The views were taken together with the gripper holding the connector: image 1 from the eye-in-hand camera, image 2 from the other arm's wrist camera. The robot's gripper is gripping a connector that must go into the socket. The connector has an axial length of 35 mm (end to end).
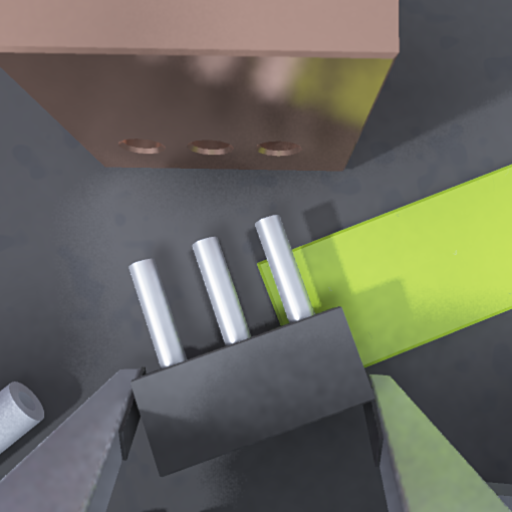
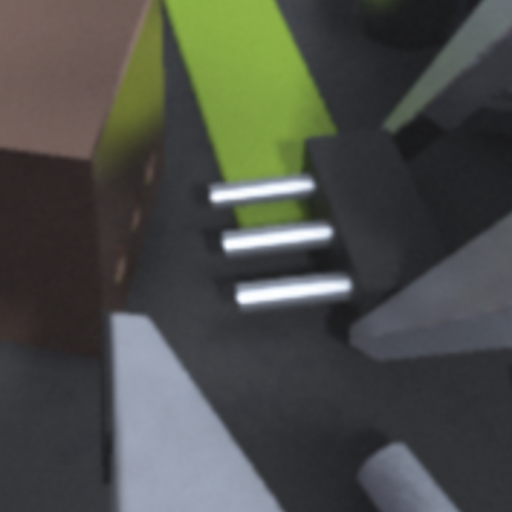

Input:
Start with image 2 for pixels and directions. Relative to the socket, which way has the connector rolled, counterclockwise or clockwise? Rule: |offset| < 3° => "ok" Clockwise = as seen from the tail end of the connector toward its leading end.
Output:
ok

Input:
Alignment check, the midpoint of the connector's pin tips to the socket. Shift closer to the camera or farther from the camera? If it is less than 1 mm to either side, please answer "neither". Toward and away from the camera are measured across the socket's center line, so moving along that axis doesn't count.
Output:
closer

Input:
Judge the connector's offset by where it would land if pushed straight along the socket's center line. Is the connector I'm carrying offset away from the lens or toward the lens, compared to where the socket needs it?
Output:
It's offset away from the lens.

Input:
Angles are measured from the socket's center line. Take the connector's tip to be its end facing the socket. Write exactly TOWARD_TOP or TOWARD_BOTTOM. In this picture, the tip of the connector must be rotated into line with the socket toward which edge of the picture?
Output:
TOWARD_TOP

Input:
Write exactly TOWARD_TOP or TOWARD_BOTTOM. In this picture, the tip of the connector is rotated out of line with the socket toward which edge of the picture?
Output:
TOWARD_BOTTOM

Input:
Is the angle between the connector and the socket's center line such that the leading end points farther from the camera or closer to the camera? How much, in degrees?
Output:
closer, 14°

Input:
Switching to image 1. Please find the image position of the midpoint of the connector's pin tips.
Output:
(204, 241)

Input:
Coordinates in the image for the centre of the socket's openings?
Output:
(210, 147)

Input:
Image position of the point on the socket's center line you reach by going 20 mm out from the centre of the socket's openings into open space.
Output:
(206, 260)

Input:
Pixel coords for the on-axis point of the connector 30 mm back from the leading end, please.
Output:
(259, 401)

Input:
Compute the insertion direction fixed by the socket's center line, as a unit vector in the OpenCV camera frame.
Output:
[0.02, -0.99, 0.13]

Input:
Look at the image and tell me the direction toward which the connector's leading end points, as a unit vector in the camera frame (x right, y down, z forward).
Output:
[-0.33, -0.94, 0.12]

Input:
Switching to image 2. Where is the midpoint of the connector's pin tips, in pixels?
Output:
(223, 245)

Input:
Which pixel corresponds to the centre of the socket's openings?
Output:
(136, 208)

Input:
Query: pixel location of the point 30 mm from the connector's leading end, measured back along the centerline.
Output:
(388, 226)

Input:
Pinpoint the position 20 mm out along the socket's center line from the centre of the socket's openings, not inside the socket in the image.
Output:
(247, 225)

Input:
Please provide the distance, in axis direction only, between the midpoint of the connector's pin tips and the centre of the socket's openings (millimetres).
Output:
16 mm

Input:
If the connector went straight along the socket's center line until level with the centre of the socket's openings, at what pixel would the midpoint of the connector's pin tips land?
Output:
(136, 232)

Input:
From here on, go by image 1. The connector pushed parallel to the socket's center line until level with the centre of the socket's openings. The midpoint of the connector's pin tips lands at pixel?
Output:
(207, 156)
